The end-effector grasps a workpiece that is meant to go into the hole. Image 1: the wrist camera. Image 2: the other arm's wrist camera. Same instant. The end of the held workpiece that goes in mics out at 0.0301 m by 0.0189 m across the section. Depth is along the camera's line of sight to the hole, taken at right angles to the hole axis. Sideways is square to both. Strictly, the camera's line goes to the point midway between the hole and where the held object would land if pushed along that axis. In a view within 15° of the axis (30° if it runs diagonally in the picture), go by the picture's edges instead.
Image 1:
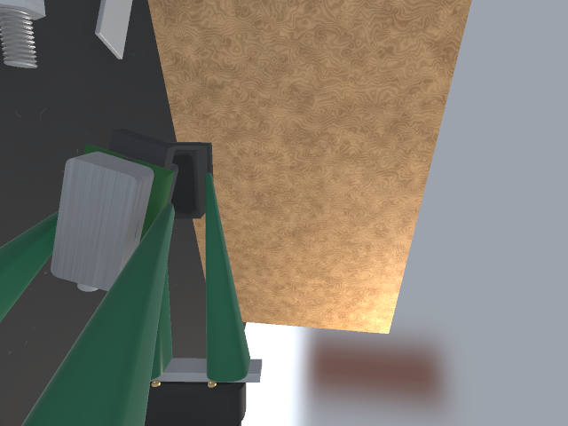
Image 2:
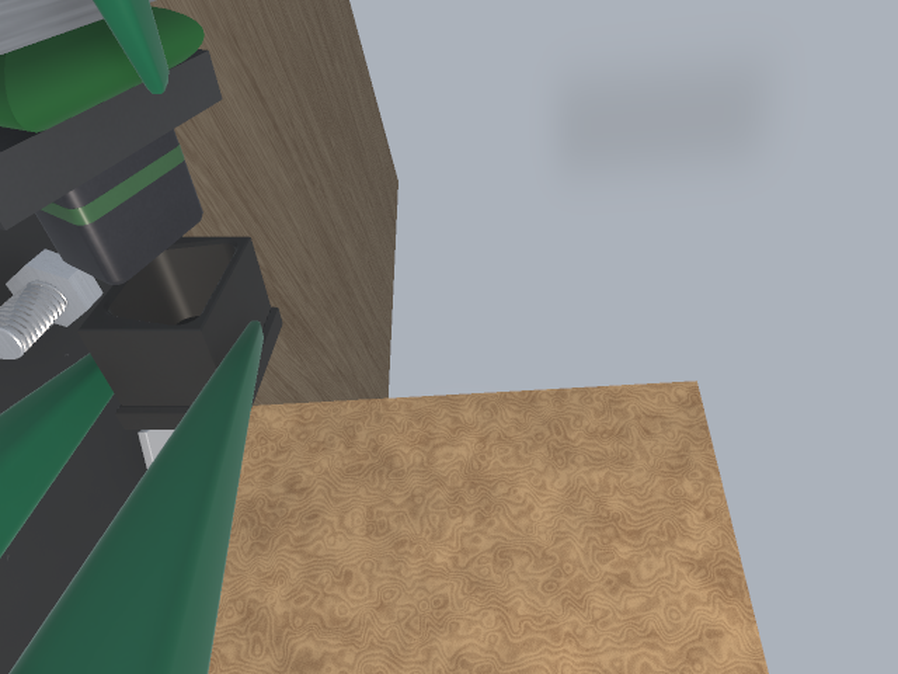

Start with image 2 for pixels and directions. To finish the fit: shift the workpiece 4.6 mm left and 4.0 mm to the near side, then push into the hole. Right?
Not yet. That move goes the wrong way. Turn the workpiece 18° counterclockwise, as seen from its back end. Shift the workpiece 4.6 mm right and 4.0 mm to the near side. Then slide it straight in.
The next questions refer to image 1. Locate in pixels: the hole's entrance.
[173, 185]
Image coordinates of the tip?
[155, 187]
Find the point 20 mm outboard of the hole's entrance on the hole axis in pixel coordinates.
[160, 193]
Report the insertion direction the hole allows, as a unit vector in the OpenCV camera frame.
[0.00, -0.27, 0.96]
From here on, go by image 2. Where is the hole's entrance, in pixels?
[172, 278]
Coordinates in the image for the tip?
[133, 242]
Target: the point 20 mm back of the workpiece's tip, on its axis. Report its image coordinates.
[94, 160]
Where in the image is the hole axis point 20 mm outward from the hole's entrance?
[140, 202]
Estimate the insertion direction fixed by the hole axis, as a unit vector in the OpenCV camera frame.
[0.00, 0.75, 0.66]
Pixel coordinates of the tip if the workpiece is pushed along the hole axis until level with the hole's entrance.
[148, 276]
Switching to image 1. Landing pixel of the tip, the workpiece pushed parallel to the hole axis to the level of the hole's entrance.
[162, 183]
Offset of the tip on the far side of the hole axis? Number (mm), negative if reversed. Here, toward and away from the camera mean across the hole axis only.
4.8
